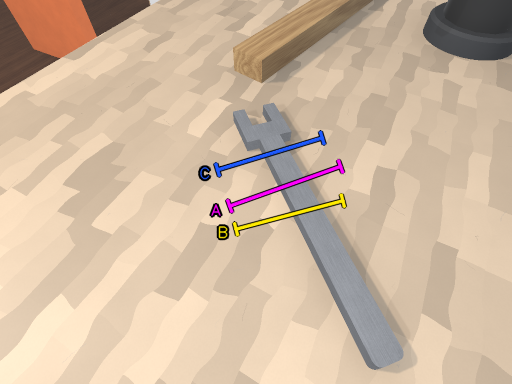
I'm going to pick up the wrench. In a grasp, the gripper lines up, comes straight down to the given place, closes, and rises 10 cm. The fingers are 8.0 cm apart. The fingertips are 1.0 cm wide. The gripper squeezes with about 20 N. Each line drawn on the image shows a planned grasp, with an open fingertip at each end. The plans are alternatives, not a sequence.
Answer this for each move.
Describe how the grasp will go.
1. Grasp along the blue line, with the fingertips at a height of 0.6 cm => It's held firmly, and lifts cleanly.
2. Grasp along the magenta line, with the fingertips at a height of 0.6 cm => It's held firmly, and lifts cleanly.
